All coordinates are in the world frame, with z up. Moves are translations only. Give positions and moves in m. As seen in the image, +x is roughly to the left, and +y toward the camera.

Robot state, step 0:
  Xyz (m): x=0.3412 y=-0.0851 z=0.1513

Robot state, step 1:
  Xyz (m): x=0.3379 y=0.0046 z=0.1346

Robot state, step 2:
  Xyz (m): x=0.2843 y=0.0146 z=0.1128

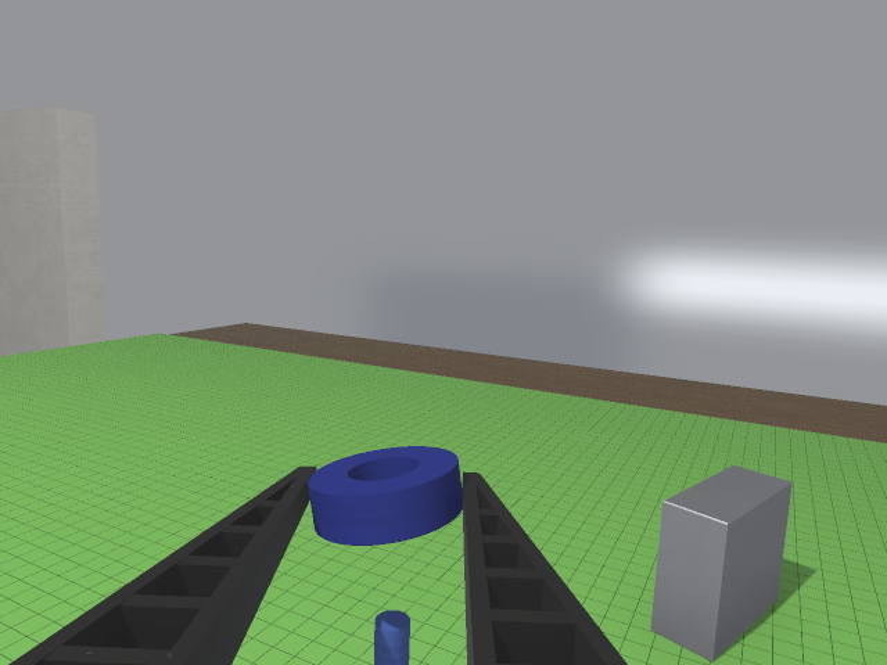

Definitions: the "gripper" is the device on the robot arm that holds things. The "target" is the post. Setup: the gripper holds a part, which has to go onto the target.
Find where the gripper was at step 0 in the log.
x=0.3412 y=-0.0851 z=0.1513
